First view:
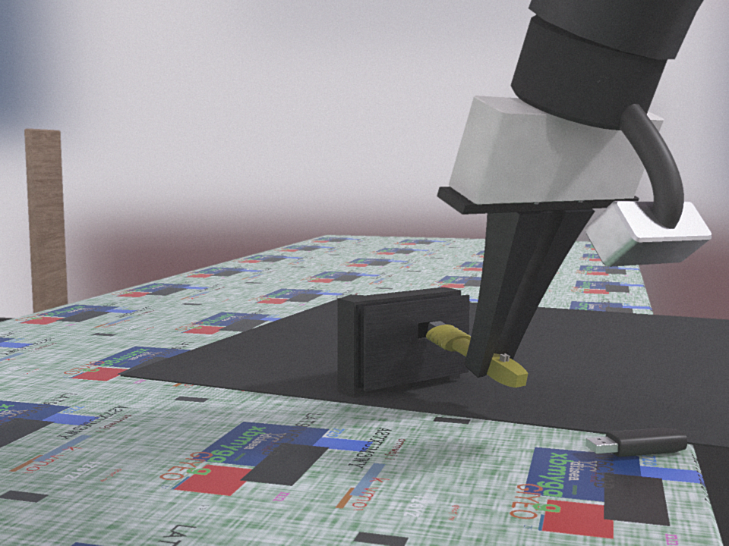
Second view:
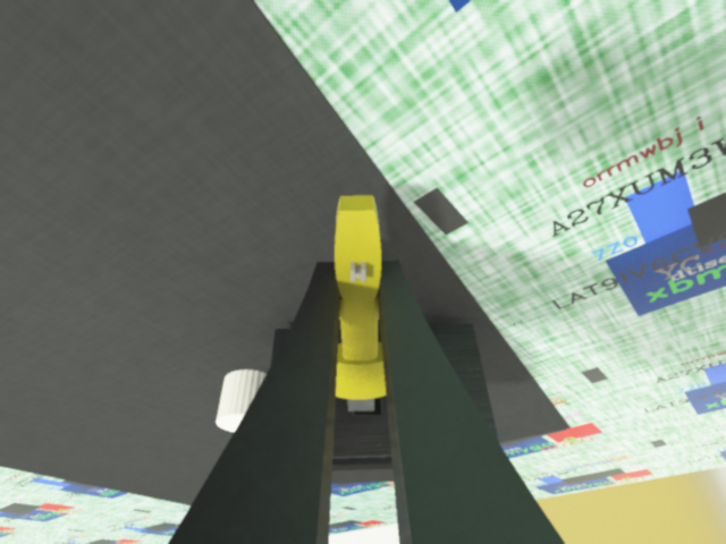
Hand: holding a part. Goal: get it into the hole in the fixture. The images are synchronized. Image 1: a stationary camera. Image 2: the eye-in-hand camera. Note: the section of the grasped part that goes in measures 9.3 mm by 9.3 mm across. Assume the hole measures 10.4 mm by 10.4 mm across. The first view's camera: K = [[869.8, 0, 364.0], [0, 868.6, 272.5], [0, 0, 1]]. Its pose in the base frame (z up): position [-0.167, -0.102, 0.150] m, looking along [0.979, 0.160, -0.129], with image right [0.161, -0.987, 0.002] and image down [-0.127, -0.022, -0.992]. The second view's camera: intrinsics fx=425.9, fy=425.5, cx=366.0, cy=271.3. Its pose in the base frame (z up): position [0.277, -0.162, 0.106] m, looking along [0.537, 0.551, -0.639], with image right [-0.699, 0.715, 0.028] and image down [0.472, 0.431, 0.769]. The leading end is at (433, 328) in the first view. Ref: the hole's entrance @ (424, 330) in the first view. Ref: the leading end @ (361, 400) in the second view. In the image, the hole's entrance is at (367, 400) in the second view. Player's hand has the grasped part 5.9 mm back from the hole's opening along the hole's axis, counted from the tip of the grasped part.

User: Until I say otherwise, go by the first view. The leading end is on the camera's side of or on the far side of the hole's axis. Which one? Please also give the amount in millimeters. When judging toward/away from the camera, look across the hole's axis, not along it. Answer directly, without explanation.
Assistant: far side, 2 mm

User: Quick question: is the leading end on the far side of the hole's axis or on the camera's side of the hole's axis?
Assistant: far side

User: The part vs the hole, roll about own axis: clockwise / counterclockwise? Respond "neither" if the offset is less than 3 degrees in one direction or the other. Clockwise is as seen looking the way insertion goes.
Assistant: neither

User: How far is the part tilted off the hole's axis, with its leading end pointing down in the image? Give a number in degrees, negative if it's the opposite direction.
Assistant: -12

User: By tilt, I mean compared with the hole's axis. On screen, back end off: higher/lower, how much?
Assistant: Lower, 12°

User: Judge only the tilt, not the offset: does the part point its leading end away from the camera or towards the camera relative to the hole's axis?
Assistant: towards

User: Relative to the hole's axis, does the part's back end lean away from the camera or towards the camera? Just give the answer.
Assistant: away

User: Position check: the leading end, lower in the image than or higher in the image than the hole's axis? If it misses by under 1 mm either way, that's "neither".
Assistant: higher

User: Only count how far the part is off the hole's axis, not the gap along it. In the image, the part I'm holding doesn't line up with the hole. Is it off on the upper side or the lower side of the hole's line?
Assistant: upper
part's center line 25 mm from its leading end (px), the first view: (458, 342)
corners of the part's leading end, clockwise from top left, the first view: (428, 322), (439, 321), (437, 333), (426, 335)
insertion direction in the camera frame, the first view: [-0.58, -0.11, 0.81]
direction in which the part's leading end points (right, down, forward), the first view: [-0.56, -0.32, 0.76]
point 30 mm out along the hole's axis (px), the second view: (367, 363)
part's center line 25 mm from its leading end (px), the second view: (360, 354)
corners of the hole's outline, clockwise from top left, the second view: (353, 388), (380, 387), (381, 413), (353, 414)
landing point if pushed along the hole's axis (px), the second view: (361, 406)
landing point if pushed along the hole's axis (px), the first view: (427, 326)

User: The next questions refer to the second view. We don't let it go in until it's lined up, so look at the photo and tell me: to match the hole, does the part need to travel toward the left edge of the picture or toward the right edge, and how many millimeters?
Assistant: Toward the right edge, 2 mm

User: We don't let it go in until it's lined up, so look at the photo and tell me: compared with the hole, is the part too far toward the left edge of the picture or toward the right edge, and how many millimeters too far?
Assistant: Toward the left edge, 2 mm

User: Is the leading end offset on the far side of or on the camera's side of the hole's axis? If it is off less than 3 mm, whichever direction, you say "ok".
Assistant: ok
